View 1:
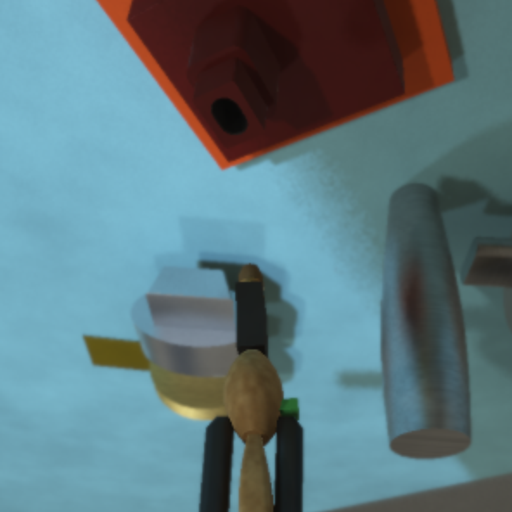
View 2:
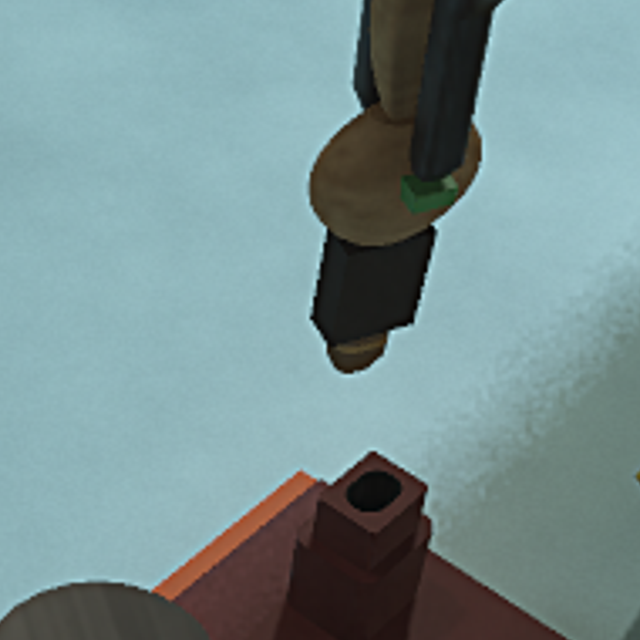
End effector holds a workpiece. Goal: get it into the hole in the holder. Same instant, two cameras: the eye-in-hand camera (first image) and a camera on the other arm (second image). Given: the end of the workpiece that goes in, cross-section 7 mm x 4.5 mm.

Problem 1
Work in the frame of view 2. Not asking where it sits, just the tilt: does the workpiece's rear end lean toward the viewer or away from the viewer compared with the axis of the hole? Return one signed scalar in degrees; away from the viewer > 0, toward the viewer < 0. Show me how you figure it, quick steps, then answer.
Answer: If it were straight, the workpiece would be seen about 50° from end-on
It's seen about 44° from end-on
Its rear end leans 50 - 44 = 6° toward the viewer, so its leading end points away from the viewer
So: -6

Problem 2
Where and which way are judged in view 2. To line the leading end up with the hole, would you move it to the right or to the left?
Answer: right

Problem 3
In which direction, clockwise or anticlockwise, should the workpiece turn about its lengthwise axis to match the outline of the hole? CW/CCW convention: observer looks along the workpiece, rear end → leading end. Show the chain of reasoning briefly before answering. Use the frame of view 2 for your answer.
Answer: Across its leading end, its midline runs from (334, 367) to (371, 356)
Matched to the hole, that would run from (339, 373) to (366, 350)
So it's rolled about 24° clockwise
So: anticlockwise

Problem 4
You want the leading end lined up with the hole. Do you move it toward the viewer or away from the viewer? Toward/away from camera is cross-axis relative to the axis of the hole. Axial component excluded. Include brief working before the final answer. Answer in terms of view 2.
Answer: View 2: leading end at (352, 361), hole at (373, 491)
View 1: leading end at (251, 271), hole at (229, 117)
Let g be the gap along the axis, d the offset away from view 2's camera, and s the offset to the right in view 2
s ≈ -5.6 mm
In view 2 it looks 13.8 mm out along the axis: 0.71 g + 0.7 d + 0.01 s = 13.8
In view 1 it looks 7.8 mm across the axis (right is positive): -0.93 d + 0.36 s = 7.8
Solving: g = 29.9 mm, d = -10.6 mm
So: away

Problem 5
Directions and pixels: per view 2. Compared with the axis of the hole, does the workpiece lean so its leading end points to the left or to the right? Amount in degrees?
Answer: left, 2°
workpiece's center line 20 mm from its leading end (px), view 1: (253, 362)
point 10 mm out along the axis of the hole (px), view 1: (224, 152)
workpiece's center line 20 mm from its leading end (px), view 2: (383, 226)
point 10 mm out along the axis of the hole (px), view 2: (385, 435)
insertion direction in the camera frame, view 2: [-0.07, 0.59, 0.81]
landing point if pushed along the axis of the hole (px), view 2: (320, 540)
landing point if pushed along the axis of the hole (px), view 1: (261, 162)
